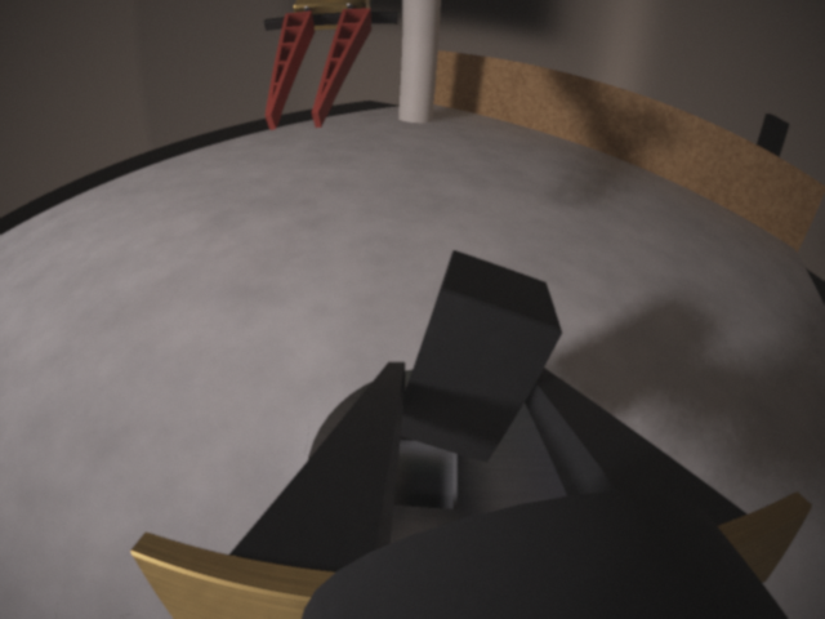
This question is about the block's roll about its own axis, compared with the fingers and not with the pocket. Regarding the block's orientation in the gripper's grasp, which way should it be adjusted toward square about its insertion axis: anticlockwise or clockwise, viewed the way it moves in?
Anticlockwise
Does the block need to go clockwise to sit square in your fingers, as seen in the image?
No
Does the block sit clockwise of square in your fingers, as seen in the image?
Yes
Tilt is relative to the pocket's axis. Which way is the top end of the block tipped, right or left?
It's tipped right.
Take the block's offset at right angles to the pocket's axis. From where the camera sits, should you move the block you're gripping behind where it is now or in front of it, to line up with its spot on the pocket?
In front
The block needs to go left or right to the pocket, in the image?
Left
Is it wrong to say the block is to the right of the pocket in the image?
No
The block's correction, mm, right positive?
-9 mm
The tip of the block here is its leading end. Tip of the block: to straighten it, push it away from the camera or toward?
Away
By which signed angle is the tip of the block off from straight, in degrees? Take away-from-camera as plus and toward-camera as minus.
-12°
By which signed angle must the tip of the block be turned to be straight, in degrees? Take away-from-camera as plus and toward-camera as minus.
+12°
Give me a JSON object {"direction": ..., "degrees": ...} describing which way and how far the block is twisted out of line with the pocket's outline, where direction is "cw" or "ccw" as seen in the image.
{"direction": "cw", "degrees": 10}
